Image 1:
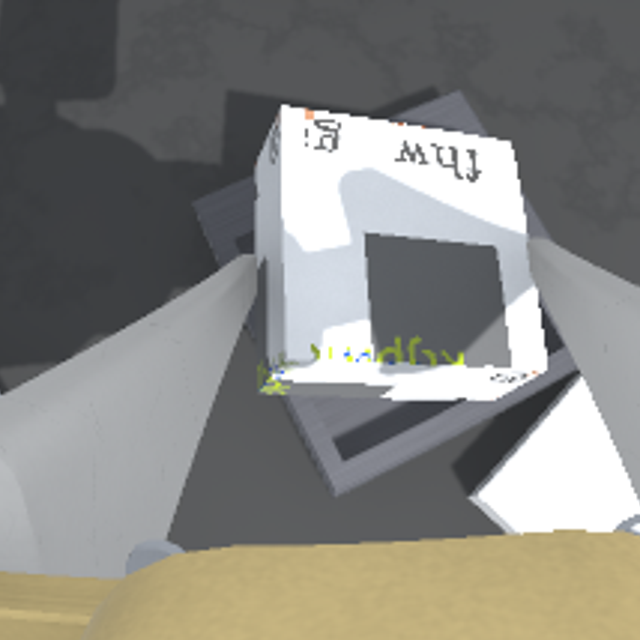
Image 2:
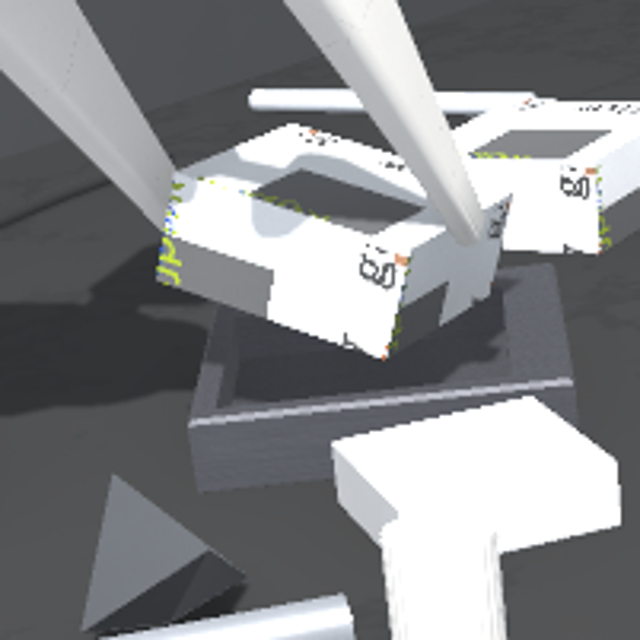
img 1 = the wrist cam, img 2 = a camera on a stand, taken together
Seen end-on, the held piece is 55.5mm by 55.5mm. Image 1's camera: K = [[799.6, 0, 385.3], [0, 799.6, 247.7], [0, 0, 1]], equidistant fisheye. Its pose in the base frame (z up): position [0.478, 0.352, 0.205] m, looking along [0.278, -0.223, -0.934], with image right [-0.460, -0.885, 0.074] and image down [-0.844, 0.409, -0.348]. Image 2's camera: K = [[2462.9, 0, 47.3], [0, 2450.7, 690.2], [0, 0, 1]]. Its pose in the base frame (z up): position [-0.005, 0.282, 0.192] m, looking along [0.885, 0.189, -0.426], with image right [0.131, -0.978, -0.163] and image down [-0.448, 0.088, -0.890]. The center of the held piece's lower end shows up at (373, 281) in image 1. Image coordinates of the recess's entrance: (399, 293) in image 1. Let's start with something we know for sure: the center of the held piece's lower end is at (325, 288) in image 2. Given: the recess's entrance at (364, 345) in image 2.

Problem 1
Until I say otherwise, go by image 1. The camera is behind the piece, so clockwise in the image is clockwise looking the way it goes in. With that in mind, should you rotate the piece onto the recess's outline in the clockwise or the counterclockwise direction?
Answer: Rotate it in the counterclockwise direction.
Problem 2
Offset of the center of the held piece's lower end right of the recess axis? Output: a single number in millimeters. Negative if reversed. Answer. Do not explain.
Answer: -7
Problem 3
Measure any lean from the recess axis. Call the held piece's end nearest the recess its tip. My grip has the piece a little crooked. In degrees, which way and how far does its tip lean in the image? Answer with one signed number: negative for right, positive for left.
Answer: 15°
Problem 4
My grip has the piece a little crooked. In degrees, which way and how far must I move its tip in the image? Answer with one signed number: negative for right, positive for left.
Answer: -15°
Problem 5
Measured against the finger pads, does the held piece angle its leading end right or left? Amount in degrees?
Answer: 23 deg left
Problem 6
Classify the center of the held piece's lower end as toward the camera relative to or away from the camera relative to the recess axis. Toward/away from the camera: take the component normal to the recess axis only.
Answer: Toward
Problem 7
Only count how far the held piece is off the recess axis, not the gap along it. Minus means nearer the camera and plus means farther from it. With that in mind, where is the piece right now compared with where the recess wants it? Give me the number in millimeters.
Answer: -3 mm
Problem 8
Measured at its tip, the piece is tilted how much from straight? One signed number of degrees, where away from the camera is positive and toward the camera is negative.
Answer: -10°
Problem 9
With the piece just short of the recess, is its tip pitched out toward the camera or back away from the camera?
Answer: Out toward the camera
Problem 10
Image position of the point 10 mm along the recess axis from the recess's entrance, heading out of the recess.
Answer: (402, 280)
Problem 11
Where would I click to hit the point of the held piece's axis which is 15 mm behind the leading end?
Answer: (397, 255)
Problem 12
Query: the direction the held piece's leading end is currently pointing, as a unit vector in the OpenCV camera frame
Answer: [-0.36, 0.42, 0.83]
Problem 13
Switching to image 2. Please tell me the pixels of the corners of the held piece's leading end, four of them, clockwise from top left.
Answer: (155, 280), (272, 224), (489, 296), (385, 360)
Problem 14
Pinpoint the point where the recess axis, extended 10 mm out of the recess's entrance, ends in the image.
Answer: (359, 302)
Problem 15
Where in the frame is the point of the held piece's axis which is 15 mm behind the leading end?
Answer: (338, 224)
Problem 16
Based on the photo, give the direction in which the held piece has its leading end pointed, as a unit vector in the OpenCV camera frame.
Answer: [-0.14, 0.86, 0.50]
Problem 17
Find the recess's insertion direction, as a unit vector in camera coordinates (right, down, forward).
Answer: [0.16, 0.89, 0.43]
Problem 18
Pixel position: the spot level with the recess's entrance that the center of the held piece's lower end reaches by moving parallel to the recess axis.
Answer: (332, 345)
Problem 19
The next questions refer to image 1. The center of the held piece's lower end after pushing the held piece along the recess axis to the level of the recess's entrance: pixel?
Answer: (369, 298)
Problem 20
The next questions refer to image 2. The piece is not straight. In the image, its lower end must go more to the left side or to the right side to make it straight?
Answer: right
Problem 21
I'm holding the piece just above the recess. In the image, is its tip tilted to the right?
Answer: No
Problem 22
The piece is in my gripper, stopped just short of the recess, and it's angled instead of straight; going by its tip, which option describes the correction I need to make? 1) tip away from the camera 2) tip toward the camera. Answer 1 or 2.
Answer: 2
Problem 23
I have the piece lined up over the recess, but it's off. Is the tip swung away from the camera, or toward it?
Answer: Away from the camera.
